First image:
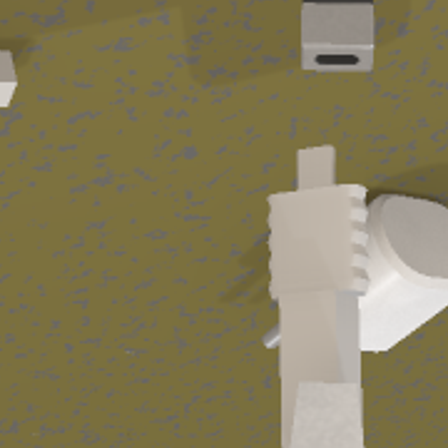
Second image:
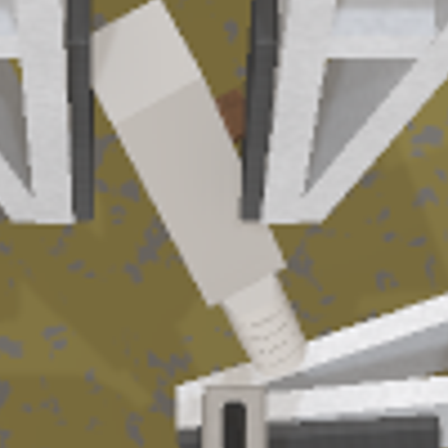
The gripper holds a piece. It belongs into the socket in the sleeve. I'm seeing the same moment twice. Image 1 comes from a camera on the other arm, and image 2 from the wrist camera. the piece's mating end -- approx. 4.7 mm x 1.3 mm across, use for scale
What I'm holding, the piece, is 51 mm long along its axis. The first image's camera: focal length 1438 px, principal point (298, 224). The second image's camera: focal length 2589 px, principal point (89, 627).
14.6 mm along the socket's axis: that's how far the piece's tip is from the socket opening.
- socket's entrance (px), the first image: (336, 59)
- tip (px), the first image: (315, 148)
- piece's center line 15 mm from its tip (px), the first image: (318, 269)
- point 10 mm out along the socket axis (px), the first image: (336, 127)
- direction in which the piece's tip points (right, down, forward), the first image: [-0.02, -0.97, 0.24]
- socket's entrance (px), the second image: (234, 428)
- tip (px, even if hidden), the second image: (269, 336)
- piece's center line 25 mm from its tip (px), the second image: (211, 216)
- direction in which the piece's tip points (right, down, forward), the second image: [0.25, 0.27, 0.93]
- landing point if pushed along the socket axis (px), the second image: (261, 403)
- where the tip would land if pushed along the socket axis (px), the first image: (317, 48)

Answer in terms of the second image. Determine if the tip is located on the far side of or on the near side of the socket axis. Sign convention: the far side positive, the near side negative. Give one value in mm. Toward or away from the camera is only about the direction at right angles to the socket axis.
+2.8

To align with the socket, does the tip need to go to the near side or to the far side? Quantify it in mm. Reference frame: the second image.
2.8 mm to the near side

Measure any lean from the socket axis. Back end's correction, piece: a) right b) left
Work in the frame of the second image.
a

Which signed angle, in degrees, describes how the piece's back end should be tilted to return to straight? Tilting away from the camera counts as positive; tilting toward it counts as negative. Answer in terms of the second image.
+4°

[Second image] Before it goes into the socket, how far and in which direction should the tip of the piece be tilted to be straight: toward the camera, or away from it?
4° toward the camera

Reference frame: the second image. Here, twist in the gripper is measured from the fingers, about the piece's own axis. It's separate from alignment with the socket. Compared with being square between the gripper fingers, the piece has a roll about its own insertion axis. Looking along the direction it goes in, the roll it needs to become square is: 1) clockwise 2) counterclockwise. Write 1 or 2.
1

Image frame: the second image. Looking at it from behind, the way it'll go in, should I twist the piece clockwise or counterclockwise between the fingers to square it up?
clockwise

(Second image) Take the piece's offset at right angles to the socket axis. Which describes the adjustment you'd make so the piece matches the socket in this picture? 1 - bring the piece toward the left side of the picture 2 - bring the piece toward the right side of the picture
1

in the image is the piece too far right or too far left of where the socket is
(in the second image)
too far right

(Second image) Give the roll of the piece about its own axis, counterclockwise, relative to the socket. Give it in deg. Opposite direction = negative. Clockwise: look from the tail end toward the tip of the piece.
+25

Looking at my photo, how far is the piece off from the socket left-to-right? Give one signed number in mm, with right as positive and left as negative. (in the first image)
-2.5 mm

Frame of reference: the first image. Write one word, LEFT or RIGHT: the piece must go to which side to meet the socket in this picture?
RIGHT

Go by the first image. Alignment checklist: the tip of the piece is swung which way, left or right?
left

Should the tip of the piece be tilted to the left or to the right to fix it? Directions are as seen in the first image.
The tip should be tilted to the right.

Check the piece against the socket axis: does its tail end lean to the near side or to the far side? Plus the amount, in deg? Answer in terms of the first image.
14° to the far side
